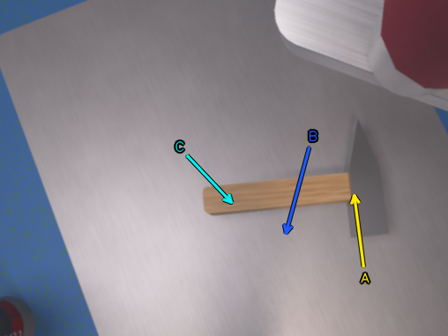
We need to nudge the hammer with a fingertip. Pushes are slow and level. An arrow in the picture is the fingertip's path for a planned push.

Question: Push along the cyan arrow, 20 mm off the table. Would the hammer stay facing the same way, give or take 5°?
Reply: No
